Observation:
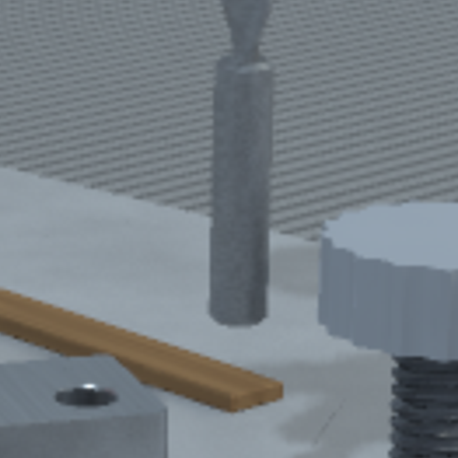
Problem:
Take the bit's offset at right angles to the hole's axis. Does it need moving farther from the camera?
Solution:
No.
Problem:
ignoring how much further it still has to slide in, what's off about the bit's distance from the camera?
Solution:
it's too far
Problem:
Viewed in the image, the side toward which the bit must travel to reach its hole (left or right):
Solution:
Left
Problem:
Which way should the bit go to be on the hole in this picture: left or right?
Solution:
left
